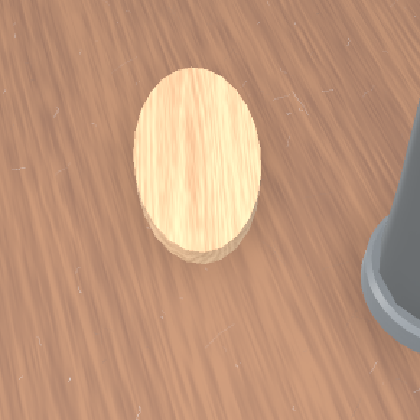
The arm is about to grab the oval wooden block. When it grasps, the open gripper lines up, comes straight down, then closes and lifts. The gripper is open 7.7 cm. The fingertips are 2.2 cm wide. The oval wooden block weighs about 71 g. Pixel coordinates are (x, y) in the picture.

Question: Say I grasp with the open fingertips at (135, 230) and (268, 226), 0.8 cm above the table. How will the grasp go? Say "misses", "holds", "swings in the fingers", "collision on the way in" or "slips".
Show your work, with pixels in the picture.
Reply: Way in: clear.
The fingers overlap it by 0.6 cm from their tips.
Width at the pads: 6.2 cm
Once gripped, the pads press on it about 25° from head-on.
Weight: about 71 g
Center of mass: (197, 158), 4.9 cm horizontally from the middle of where it's gripped
The pads can hold that.
Answer: holds
